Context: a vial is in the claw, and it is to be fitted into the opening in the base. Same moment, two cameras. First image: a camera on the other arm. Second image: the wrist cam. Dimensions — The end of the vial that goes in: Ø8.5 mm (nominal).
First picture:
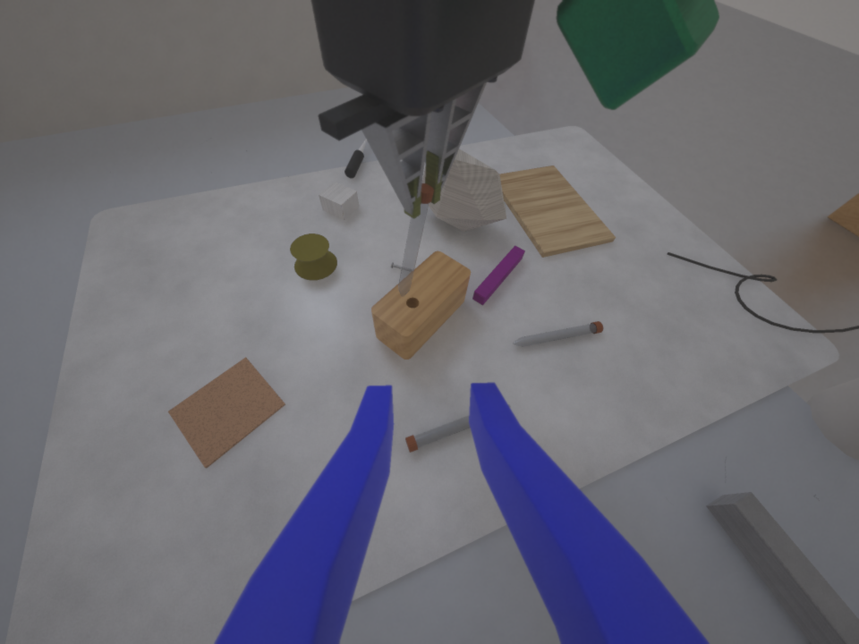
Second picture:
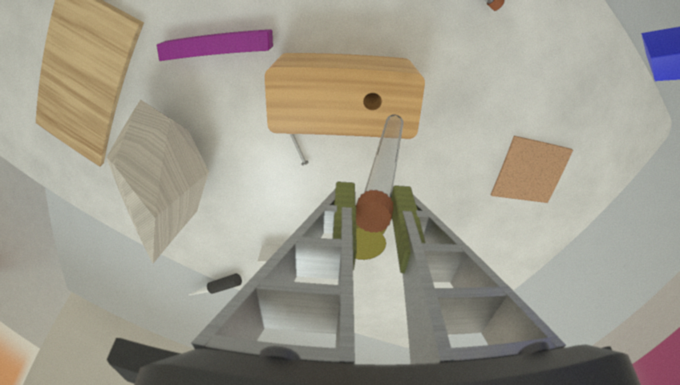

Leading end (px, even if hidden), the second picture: [395, 117]
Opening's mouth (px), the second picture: [372, 101]
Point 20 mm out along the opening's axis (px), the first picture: [412, 286]
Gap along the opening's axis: 19 mm

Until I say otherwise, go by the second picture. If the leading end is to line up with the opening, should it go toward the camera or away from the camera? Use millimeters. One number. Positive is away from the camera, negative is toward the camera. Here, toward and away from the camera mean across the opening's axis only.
-4
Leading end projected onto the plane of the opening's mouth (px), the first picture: [403, 310]
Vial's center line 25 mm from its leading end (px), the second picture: [391, 136]
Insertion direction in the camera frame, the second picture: [0.02, -0.58, 0.82]
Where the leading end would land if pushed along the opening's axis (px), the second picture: [391, 104]

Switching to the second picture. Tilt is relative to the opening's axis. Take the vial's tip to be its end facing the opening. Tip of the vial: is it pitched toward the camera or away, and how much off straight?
Away, 6.0°

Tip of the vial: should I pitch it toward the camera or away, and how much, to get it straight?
Toward, 6.0°
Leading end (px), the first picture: [402, 295]
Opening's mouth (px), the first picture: [412, 302]

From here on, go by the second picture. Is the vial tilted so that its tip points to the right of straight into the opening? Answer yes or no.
yes
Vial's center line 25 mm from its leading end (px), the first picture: [407, 269]
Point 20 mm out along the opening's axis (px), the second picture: [375, 115]
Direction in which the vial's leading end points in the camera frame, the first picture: [-0.20, 0.63, 0.75]

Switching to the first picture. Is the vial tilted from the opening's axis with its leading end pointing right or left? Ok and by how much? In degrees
9.4 degrees left

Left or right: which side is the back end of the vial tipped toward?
Right

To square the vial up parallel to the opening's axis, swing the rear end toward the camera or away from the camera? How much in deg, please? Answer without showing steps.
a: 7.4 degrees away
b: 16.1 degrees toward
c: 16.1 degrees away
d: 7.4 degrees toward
d

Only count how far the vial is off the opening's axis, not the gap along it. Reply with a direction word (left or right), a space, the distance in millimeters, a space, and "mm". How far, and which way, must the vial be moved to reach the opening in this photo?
right 8 mm

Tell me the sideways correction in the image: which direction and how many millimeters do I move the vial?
Right, 8 mm
